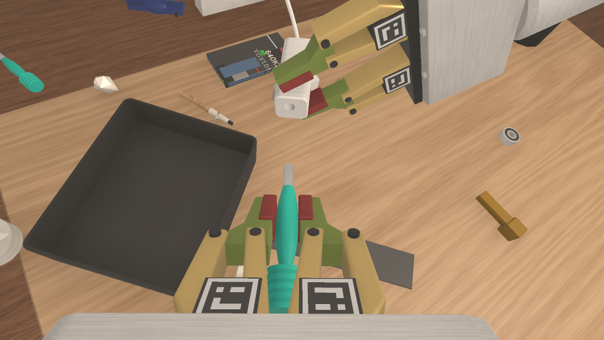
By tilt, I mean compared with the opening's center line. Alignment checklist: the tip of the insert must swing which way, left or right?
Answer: right
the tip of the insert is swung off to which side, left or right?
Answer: left
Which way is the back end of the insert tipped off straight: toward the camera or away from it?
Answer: The back end is tipped toward the camera.
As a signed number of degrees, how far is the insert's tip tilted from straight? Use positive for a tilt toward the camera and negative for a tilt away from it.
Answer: -5°
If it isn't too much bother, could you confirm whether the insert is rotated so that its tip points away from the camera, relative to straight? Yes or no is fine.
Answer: Yes
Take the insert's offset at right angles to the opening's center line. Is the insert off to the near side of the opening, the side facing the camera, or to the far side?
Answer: near
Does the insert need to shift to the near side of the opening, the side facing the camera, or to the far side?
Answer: far
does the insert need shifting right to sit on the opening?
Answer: no
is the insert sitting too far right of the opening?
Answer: yes
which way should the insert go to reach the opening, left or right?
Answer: left
